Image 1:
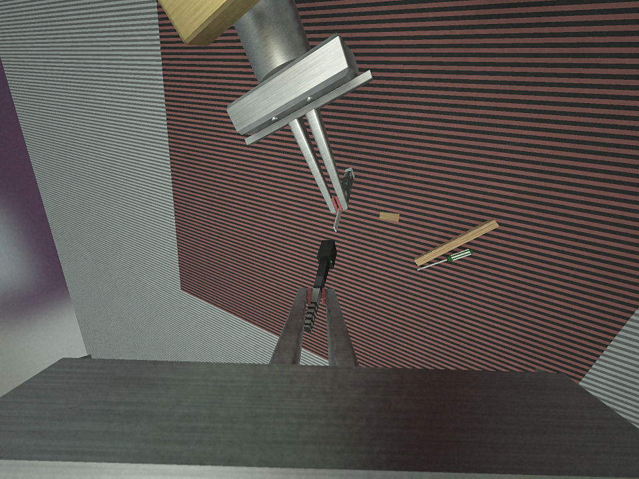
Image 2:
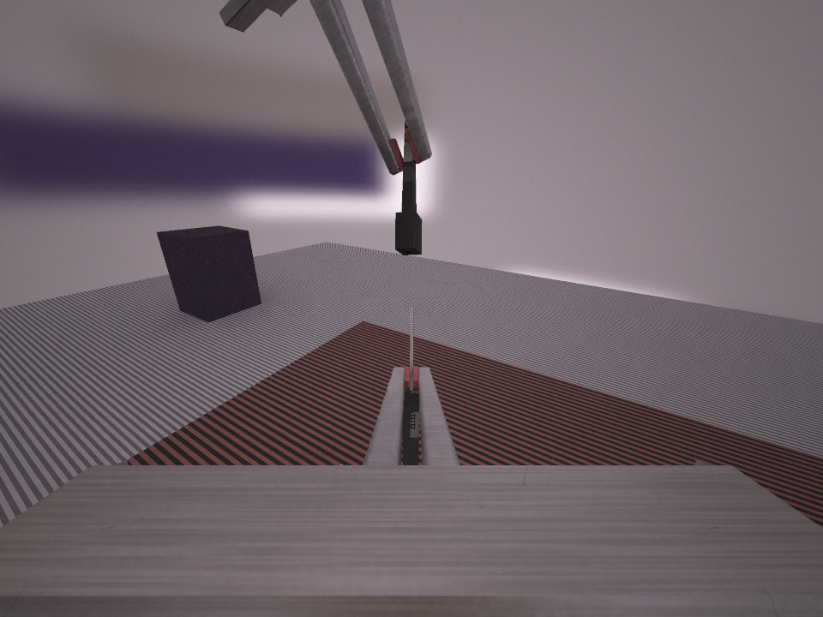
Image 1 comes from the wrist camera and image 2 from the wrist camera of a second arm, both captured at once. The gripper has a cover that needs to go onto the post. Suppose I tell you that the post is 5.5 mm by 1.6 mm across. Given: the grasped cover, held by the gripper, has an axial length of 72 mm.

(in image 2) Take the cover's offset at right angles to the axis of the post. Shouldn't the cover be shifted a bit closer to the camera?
No

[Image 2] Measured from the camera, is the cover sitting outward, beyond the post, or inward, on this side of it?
Inward

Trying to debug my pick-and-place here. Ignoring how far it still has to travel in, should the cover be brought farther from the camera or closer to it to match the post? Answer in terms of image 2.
Farther

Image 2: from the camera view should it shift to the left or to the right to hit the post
to the right

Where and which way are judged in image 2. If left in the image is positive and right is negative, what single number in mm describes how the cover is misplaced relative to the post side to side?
+1.8 mm
